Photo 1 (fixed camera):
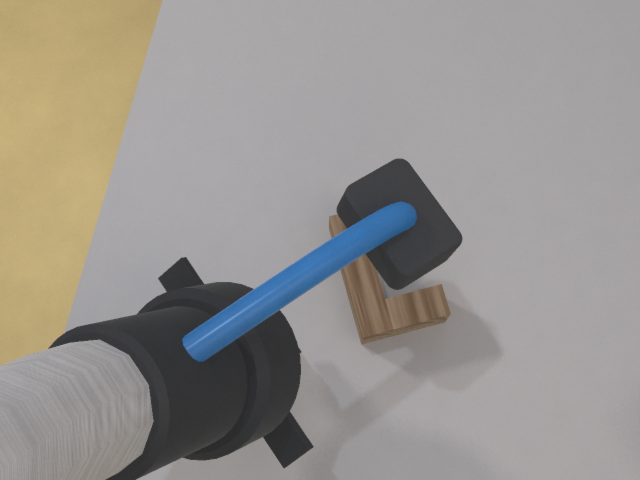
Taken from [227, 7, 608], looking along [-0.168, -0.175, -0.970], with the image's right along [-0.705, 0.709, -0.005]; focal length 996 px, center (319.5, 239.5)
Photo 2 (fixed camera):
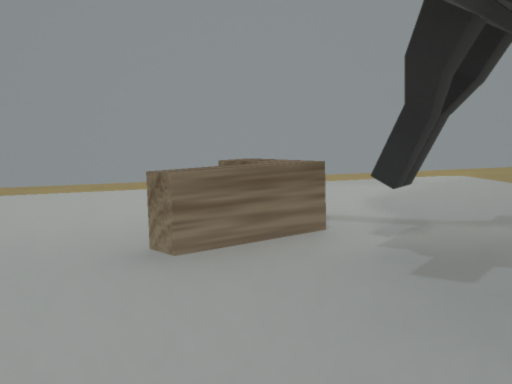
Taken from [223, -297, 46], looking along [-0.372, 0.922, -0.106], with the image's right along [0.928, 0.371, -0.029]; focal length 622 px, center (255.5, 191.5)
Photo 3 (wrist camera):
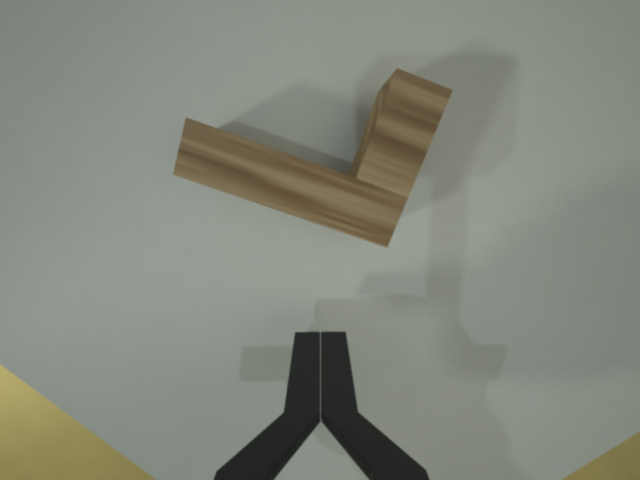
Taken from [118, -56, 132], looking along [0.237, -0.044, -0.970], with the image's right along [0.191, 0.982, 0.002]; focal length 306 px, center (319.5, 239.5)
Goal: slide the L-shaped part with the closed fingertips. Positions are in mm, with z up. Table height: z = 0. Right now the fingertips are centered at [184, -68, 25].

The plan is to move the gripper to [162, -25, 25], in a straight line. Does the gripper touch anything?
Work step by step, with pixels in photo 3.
Path of the gripper's tip: [320, 338] to [423, 266]
Height above the table: 25 mm to 25 mm
Nothing is in the way.
Answer: No.

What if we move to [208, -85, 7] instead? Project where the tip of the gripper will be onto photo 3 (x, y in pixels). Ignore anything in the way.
[295, 368]

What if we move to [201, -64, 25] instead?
[339, 372]

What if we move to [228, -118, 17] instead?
[232, 429]
